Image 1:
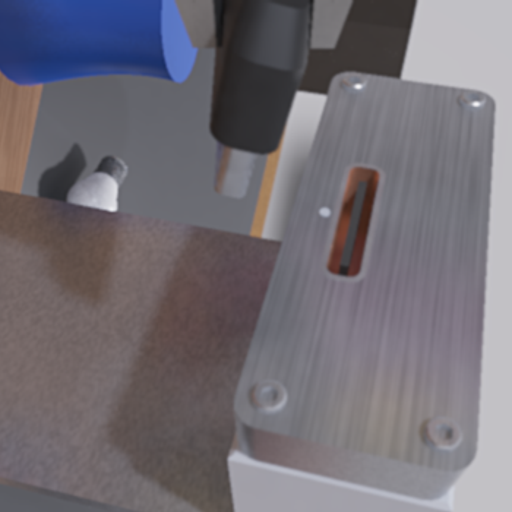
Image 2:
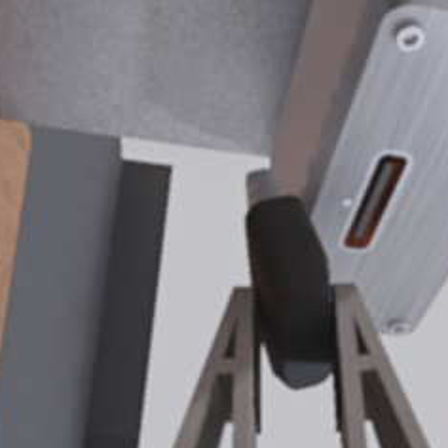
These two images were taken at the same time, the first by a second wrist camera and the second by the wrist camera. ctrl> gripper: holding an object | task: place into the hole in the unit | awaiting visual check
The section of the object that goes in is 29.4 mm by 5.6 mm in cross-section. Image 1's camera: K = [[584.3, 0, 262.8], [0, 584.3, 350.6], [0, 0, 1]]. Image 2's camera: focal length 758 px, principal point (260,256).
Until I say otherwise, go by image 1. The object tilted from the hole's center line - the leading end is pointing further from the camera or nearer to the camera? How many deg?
4° nearer

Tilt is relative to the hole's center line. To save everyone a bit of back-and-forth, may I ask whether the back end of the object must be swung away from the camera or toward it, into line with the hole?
Toward

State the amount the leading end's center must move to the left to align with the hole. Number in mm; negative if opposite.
-24.4

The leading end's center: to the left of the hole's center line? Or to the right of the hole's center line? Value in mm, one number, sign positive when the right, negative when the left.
-24.4

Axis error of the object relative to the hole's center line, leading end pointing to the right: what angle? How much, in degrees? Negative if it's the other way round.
-14

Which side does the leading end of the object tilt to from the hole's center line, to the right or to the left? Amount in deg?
14° left

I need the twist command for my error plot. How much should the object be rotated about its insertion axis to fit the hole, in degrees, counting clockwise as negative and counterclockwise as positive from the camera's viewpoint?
-14°

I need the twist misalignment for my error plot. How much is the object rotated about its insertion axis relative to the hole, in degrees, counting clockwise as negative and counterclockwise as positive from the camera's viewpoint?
14°

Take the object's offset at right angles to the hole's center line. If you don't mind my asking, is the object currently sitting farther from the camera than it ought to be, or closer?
farther

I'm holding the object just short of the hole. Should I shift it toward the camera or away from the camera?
I should shift it toward the camera.
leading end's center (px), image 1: (231,145)
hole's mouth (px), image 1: (354,218)
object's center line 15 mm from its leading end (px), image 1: (250,70)
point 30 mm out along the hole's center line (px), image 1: (380,75)
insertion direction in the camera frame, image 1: [0.00, 0.54, 0.84]
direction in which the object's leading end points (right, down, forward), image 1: [-0.25, 0.56, 0.79]
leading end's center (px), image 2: (262,223)
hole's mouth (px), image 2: (373,204)
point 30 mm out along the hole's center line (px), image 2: (387,318)
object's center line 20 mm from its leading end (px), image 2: (289,296)
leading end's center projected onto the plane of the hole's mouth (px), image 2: (262,184)
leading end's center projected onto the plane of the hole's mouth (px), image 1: (233,191)
